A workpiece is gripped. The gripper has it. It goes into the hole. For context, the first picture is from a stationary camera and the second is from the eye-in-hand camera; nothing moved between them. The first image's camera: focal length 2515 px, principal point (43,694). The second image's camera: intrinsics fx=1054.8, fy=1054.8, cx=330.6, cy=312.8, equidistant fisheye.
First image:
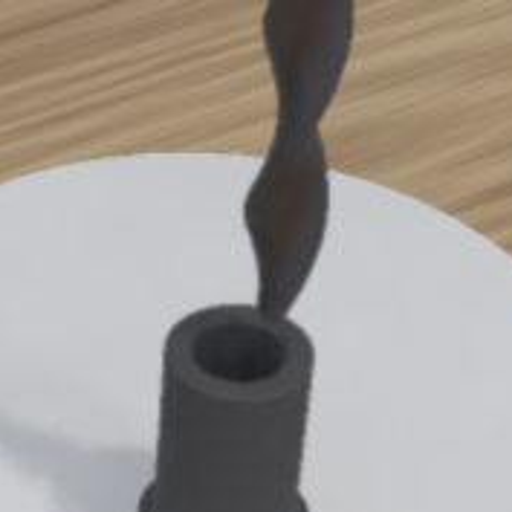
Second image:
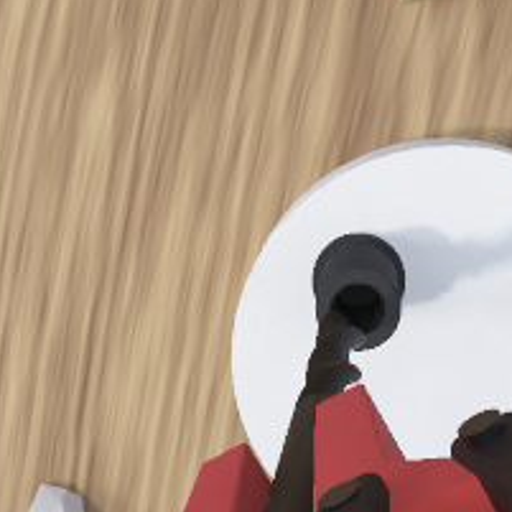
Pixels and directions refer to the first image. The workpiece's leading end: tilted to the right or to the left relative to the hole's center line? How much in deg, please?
1 degree left
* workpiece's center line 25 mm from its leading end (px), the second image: (336,362)
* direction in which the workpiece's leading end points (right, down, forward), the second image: [0.06, -0.23, 0.97]
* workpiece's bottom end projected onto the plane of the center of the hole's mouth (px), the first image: (269,354)
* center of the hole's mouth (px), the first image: (239,348)
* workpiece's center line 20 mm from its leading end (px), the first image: (291,159)
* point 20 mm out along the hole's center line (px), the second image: (357,335)
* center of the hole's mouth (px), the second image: (358,310)
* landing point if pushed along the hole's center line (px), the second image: (343,318)
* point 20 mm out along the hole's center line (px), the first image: (252,213)
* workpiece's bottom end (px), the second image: (342,329)
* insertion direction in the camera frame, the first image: [-0.02, 0.68, 0.73]
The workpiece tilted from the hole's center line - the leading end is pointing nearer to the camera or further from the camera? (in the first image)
further
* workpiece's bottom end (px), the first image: (275,296)
